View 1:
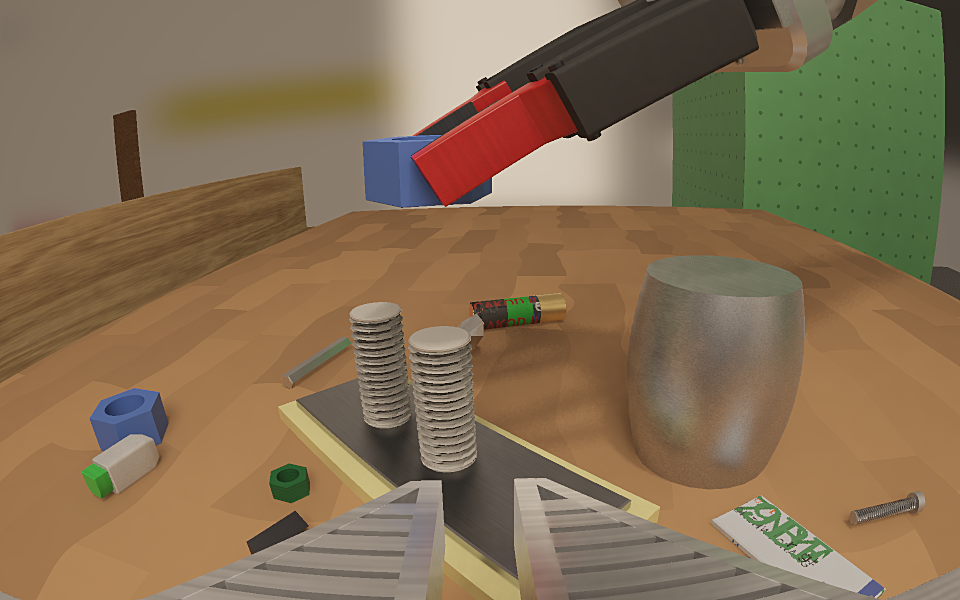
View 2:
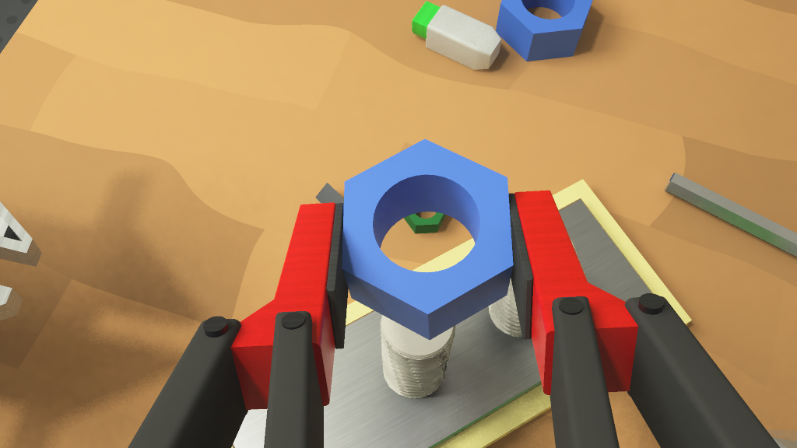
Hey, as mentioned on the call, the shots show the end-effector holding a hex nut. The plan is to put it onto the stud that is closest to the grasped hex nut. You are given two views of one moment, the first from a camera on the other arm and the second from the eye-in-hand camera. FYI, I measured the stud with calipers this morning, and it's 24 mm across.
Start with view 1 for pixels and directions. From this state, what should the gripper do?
Swing the hex nut's rear end 3° away from the camera, pivoting on its bottom. Move the hex nut 0.9 mm towards the camera. Then slide it straight on.
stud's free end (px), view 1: (439, 336)
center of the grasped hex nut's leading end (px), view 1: (429, 196)
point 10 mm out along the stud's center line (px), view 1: (437, 310)
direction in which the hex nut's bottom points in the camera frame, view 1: [0.01, 0.93, 0.36]
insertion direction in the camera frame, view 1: [0.04, 0.95, 0.31]
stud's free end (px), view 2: (418, 321)
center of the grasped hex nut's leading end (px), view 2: (428, 255)
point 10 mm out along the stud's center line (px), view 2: (419, 310)
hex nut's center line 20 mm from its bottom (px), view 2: (426, 222)
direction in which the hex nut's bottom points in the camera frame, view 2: [0.05, 0.42, 0.91]
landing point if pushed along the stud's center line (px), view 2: (421, 321)
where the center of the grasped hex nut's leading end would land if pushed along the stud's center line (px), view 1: (438, 335)
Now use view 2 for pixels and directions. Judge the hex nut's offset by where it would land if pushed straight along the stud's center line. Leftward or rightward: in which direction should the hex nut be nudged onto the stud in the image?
Leftward
